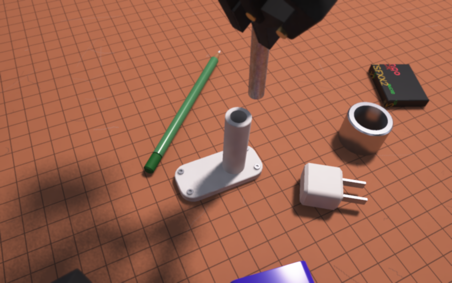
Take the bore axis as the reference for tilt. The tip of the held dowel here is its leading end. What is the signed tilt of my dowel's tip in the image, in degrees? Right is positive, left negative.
3°

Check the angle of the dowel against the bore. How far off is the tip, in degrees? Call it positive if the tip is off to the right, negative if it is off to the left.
+3°

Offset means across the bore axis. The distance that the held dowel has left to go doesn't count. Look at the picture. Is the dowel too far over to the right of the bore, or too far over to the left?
right

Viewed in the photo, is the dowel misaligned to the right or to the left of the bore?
Right

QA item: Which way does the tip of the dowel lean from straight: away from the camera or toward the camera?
The tip leans 6° away from the camera.

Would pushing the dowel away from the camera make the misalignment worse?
Yes

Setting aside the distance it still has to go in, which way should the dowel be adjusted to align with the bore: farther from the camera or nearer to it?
Nearer

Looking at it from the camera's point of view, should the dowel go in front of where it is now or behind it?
front
